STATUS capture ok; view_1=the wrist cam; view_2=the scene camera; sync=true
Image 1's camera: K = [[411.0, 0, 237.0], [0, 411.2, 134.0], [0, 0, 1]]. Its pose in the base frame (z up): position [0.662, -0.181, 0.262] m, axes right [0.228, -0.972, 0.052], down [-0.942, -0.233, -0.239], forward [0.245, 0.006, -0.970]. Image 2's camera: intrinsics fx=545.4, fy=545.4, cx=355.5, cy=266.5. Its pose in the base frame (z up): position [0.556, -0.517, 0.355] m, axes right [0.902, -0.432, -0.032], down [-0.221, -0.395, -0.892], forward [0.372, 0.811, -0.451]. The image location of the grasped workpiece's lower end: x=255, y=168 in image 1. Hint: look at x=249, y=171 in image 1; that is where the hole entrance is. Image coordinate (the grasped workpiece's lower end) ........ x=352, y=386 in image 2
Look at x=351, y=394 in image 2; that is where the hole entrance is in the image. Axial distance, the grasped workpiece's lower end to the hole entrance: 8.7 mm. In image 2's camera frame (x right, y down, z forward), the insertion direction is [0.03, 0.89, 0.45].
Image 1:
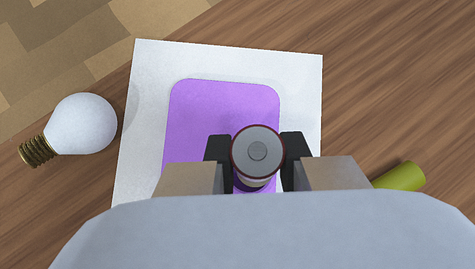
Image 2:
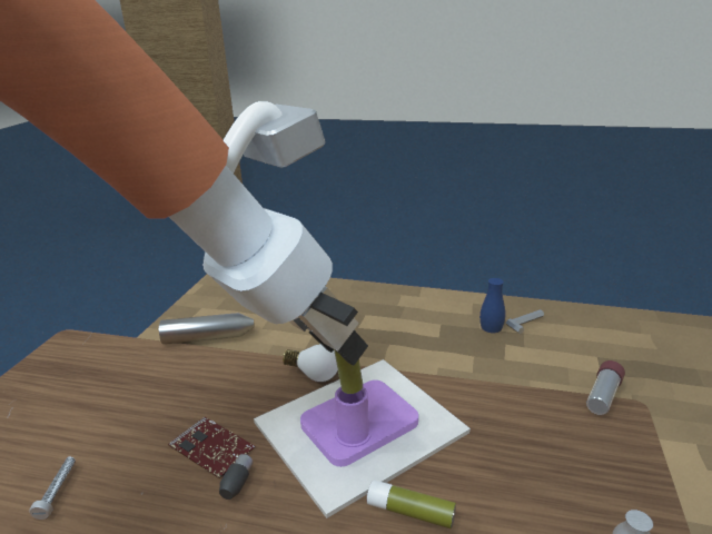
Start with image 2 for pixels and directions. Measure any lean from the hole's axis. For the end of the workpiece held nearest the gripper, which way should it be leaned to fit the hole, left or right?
right
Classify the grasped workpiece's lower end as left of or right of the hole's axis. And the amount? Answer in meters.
0.001 m right
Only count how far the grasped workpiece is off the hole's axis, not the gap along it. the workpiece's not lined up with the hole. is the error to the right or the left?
to the right
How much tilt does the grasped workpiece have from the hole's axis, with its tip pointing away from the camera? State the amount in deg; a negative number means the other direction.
-1
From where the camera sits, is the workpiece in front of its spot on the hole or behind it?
in front
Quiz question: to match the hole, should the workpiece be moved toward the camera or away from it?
Away from it
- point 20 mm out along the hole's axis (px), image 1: x=252, y=164
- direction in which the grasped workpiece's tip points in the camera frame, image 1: [0.03, 0.16, 0.99]
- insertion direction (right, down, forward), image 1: [-0.05, 0.24, 0.97]
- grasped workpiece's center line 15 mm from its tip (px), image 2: x=349, y=372
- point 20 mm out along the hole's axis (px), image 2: x=350, y=374
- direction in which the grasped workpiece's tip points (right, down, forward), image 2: [0.14, 0.89, 0.43]
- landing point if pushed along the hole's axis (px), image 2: x=352, y=395
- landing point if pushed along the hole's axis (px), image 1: x=253, y=170
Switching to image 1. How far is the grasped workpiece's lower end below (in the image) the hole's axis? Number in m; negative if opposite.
0.000
